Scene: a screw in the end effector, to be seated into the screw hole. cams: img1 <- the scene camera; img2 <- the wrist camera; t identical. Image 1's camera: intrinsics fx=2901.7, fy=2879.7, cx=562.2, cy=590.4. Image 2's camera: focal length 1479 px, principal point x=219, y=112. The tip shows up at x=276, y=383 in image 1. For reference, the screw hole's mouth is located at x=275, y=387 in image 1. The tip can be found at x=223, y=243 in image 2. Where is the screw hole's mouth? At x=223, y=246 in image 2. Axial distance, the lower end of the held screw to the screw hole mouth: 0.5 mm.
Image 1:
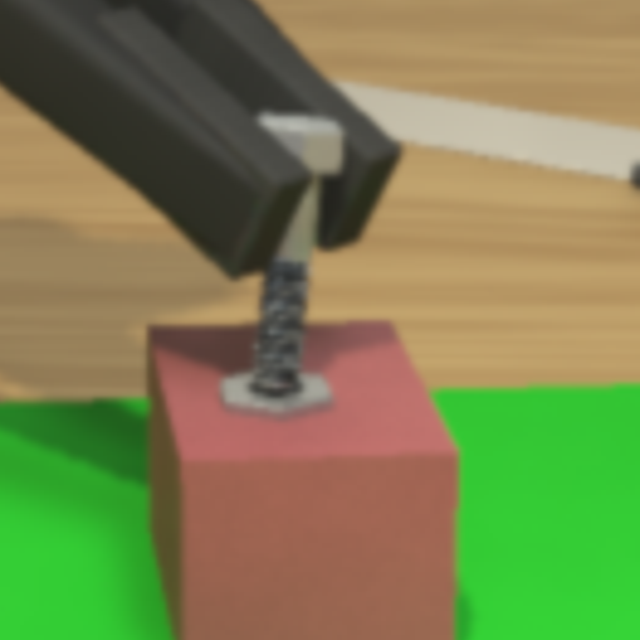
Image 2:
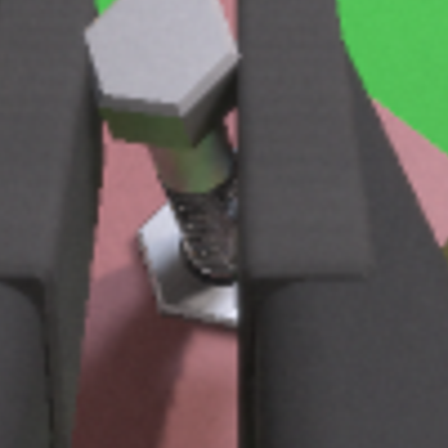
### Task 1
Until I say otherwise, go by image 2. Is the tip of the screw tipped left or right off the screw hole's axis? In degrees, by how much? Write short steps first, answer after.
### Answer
Tip at x=223, y=243
30 mm back along its center line: x=158, y=49
If it were straight, that would be at x=223, y=44
The difference has a component of 66.0 px left
At about 15.86 px/mm, that's 66.0 / 15.86 = 4.2 mm
Its top leans asin(4.2 / 30) = 8° that way, so its tip points right
Answer: Right, 8°

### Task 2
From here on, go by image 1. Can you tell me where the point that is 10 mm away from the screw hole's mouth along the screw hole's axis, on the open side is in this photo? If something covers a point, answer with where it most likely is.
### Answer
x=276, y=305

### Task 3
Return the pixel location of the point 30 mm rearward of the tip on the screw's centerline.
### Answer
x=299, y=127

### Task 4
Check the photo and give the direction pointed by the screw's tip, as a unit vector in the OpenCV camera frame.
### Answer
[-0.11, 0.96, 0.27]

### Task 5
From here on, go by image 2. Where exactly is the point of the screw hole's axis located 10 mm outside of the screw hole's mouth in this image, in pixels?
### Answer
x=223, y=190

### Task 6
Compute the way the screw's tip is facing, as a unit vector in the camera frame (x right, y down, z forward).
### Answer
[0.14, 0.48, 0.86]

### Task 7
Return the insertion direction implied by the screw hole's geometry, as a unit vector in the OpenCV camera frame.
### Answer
[0.00, 0.49, 0.87]

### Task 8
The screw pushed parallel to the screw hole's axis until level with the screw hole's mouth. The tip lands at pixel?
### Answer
x=223, y=246

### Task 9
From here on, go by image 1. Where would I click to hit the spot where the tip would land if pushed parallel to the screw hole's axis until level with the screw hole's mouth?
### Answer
x=276, y=387

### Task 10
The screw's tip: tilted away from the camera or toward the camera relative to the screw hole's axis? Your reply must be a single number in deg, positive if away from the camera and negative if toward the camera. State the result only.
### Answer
-6
